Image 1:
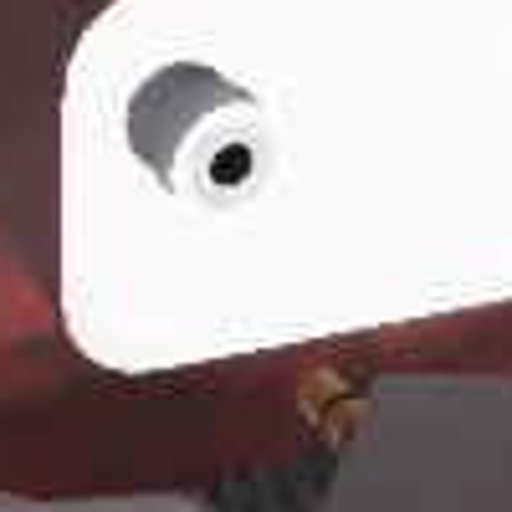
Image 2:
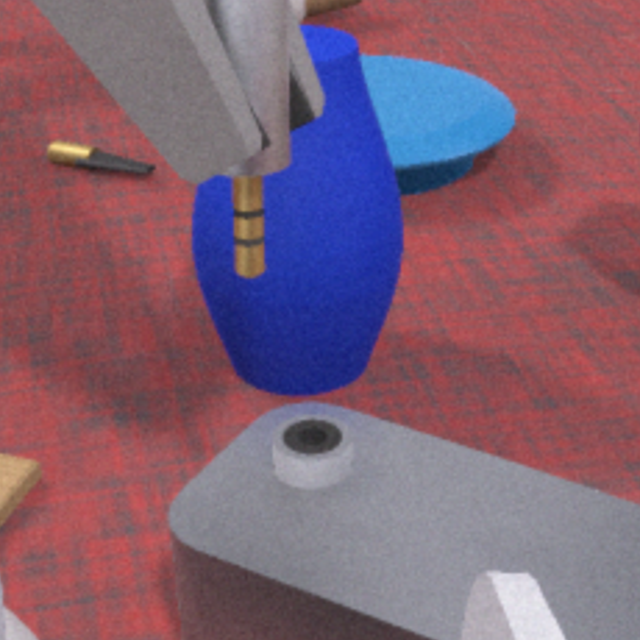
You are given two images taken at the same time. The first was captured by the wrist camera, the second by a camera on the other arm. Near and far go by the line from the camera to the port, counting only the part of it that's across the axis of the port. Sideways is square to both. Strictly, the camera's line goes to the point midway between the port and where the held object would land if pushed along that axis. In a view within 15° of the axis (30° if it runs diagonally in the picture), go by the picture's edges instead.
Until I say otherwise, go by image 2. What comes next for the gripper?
Swing the gripped audio plug's back end 6° toward the viewer, pivoting on its tip. Shift the gripped audio plug 7 mm to the right and 1 mm away from the viewer. Then slide it straight in.
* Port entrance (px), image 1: (231, 165)
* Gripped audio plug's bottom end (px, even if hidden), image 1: (313, 385)
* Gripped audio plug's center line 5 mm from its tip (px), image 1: (345, 419)
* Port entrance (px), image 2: (312, 436)
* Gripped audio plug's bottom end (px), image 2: (250, 274)
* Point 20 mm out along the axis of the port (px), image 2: (309, 303)
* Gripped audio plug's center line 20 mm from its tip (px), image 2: (245, 113)
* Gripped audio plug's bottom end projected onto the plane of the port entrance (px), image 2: (258, 441)
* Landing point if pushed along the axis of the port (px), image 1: (165, 221)
